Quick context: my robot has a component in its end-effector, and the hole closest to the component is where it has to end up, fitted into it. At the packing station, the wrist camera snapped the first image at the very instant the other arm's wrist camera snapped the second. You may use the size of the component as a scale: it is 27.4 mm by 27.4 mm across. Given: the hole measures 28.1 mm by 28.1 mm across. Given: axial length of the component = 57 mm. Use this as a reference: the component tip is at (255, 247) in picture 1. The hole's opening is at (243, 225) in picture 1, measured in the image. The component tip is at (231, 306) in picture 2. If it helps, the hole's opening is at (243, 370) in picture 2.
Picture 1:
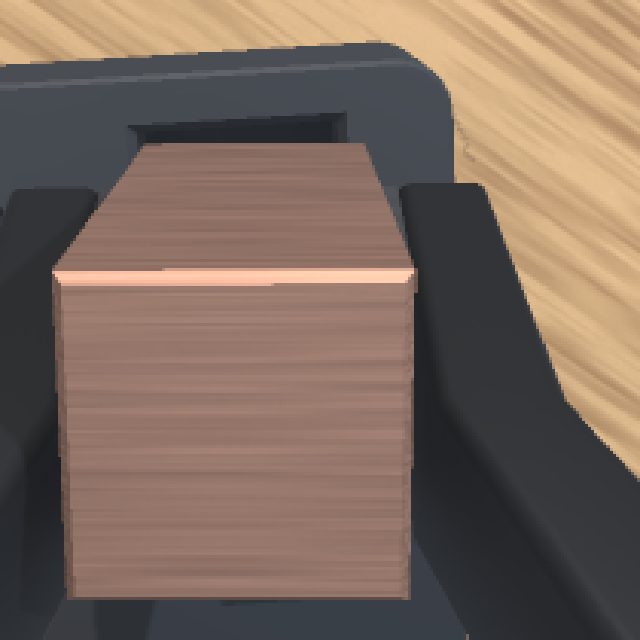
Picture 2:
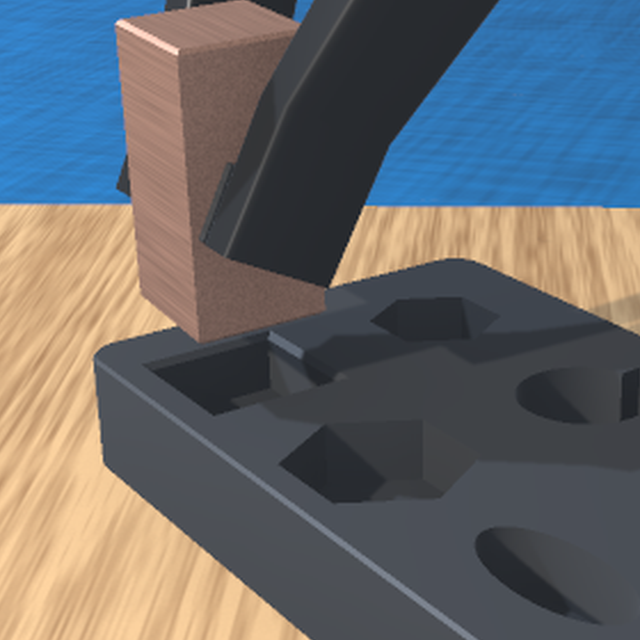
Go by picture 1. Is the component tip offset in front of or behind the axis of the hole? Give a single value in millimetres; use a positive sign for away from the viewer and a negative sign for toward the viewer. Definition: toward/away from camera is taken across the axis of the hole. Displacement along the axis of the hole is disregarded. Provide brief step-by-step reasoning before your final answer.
Picture 1: tip at (255, 247), hole at (243, 225)
Picture 2: tip at (231, 306), hole at (243, 370)
Let g be the gap along the axis, d the offset away from picture 1's camera, and s the offset to the right in picture 1
s ≈ 1.6 mm
In picture 1 it looks 2.7 mm out along the axis: 0.27 g + 0.96 d - 0.02 s = 2.7
In picture 2 it looks 13.0 mm out along the axis: 0.92 g + 0.17 d + 0.36 s = 13.0
Solving: g = 13.7 mm, d = -1.0 mm
So: -1.0
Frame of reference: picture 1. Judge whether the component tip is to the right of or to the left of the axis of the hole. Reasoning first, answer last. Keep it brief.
Tip at (255, 247), hole at (243, 225)
Gap along the axis ≈ 13.7 mm
Pushed straight in, it lands at (254, 218)
Its miss has a component of 11.5 px to the right
Scale that way ≈ 7.08 px/mm
Offset = 11.5 / 7.08 = 1.6 mm
So: right
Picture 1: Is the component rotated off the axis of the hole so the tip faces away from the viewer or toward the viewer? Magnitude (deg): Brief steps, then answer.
If it were straight, the component would be seen about 17° from end-on
It's seen about 16° from end-on
Its tail end leans 17 - 16 = 1° toward the viewer, so its tip points away from the viewer
So: 1° away
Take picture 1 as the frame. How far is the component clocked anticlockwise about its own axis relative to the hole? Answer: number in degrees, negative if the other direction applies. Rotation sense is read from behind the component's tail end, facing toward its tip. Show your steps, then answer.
Across its tip, its midline runs from (156, 247) to (355, 246)
Matched to the hole, that would run from (156, 252) to (355, 241)
So it's rolled about 3° clockwise
So: -3
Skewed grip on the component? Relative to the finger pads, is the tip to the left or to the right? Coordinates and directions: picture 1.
right
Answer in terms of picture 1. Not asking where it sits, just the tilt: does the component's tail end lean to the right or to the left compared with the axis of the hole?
left
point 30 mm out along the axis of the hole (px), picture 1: (242, 297)
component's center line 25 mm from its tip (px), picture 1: (249, 310)
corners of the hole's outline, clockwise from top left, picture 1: (135, 134), (337, 121), (347, 313), (152, 326)
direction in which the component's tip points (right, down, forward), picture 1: [0.01, -0.18, 0.98]
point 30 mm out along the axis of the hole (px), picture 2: (235, 229)
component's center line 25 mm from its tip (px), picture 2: (224, 187)
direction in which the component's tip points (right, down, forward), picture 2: [0.03, 0.88, 0.47]
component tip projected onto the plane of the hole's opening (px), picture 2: (235, 369)
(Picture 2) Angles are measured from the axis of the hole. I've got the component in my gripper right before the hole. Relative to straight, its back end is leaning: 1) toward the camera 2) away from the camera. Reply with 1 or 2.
1
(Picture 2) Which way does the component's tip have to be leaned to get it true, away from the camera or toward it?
Toward
